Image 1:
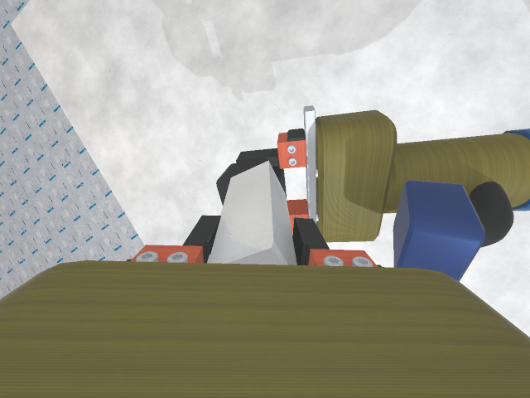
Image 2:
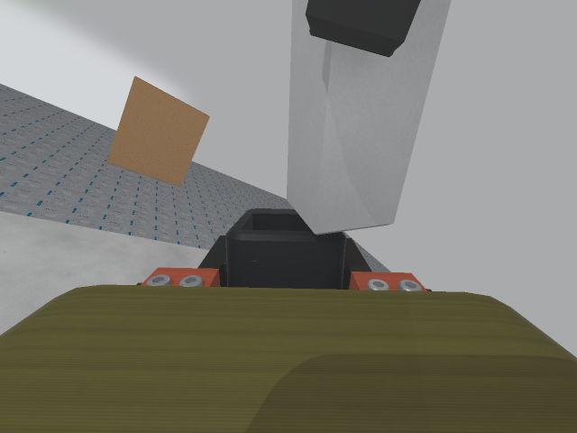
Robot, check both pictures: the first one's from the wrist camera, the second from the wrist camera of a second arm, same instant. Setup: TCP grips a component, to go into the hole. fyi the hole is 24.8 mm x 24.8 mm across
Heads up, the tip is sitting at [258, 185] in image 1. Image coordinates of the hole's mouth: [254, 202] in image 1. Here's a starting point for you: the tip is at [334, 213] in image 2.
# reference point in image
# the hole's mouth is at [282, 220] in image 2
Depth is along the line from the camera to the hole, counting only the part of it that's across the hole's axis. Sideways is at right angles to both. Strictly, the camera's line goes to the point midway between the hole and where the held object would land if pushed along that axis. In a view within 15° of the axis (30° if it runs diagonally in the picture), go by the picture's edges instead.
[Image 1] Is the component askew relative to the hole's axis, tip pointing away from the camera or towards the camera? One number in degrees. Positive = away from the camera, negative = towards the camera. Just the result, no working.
7

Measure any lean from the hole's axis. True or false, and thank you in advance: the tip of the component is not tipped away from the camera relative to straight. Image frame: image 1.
False

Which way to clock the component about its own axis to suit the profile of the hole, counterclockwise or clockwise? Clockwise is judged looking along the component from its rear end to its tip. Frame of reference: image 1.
clockwise

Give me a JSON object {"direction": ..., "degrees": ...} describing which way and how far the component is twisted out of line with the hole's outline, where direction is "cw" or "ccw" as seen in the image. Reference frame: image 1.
{"direction": "ccw", "degrees": 18}

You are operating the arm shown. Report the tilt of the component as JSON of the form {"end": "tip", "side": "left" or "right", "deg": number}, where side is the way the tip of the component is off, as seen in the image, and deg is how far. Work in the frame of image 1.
{"end": "tip", "side": "left", "deg": 11}

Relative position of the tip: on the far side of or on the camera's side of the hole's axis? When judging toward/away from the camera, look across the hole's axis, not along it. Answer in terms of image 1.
camera's side

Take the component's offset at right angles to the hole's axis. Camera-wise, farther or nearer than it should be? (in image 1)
Nearer

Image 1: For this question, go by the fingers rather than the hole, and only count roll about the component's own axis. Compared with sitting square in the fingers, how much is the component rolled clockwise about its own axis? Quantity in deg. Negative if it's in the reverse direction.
-28
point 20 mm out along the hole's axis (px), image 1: [245, 221]
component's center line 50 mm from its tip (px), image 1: [257, 243]
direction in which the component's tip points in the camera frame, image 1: [-0.01, -0.54, 0.84]
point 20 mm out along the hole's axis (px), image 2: [284, 162]
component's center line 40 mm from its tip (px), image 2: [353, 63]
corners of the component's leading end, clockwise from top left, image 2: [290, 203], [347, 198], [386, 225], [316, 235]
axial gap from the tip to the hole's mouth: 4.6 mm
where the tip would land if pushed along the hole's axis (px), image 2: [333, 227]
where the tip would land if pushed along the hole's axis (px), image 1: [260, 181]

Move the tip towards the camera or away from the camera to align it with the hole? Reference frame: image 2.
away

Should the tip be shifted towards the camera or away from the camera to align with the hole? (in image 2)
away
